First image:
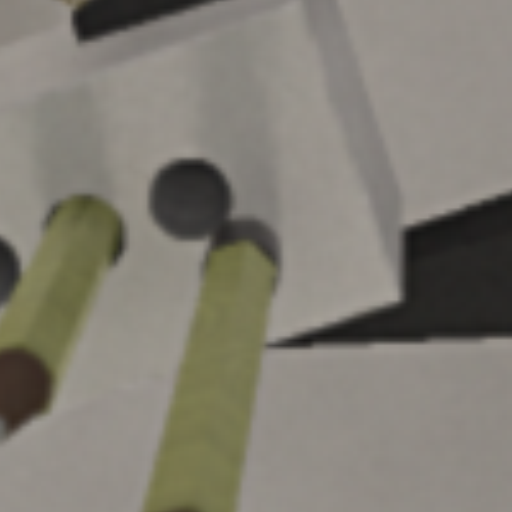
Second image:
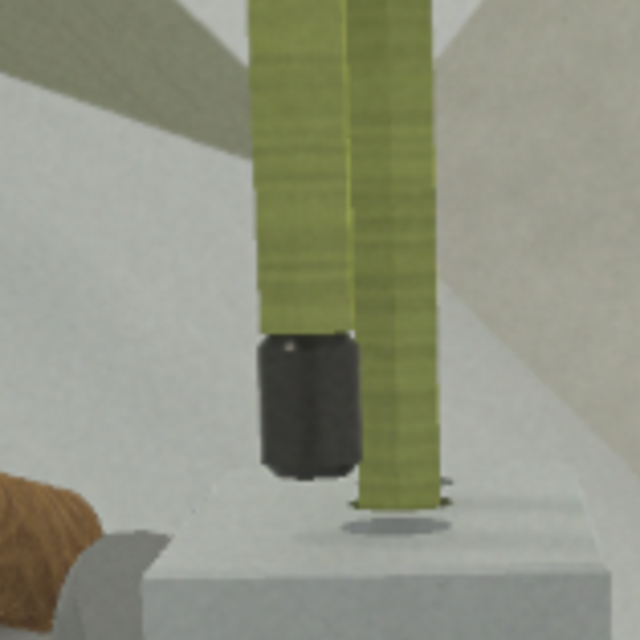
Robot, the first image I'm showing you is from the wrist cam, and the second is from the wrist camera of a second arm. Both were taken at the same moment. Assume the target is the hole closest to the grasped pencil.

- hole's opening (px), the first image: (190, 199)
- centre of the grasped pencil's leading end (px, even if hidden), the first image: (245, 251)
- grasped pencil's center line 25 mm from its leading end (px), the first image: (230, 320)
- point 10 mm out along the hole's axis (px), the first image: (182, 223)
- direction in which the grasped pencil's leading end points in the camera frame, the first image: [0.11, -0.36, 0.93]
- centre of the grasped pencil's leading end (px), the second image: (312, 474)
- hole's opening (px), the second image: (396, 526)
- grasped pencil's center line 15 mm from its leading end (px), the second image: (305, 257)
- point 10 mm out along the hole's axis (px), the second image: (392, 388)
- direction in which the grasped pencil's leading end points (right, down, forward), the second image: [0.02, 0.96, 0.27]
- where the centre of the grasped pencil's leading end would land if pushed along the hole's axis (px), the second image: (314, 536)
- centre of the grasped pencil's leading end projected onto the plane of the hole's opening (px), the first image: (247, 241)

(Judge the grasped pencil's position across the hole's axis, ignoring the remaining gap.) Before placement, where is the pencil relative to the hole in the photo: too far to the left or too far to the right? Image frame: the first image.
It's too far to the right.

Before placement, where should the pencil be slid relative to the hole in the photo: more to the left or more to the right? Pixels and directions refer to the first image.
It should be slid more to the left.

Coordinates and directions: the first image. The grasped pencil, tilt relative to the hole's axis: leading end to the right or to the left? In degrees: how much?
0°

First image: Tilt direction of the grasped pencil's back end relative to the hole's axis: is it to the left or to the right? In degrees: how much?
0°

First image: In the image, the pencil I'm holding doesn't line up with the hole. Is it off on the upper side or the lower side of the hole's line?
lower
